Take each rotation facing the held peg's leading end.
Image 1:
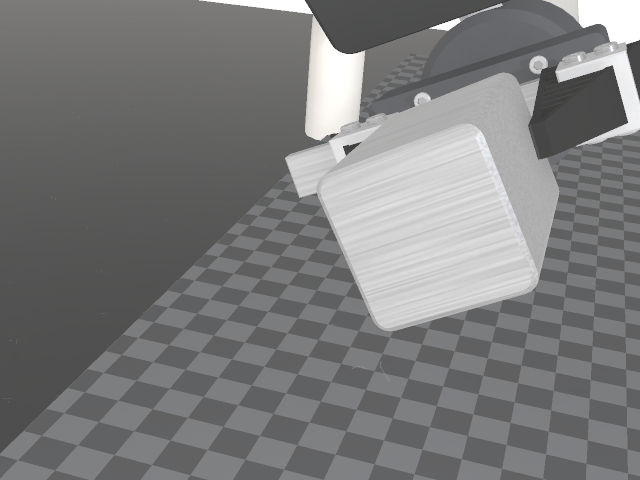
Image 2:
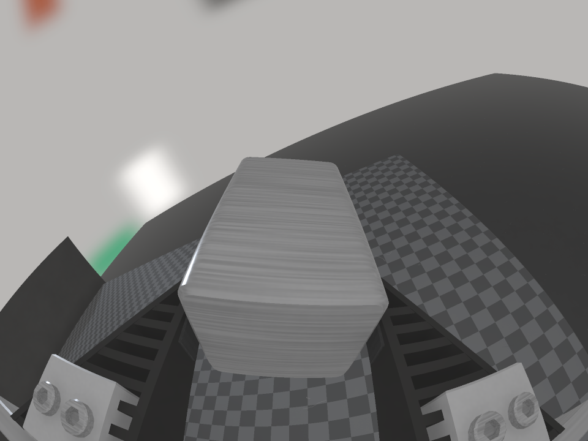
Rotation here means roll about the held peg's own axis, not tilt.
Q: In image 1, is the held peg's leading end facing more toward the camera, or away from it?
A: toward
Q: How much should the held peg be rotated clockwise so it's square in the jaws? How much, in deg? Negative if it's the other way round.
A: 4.3
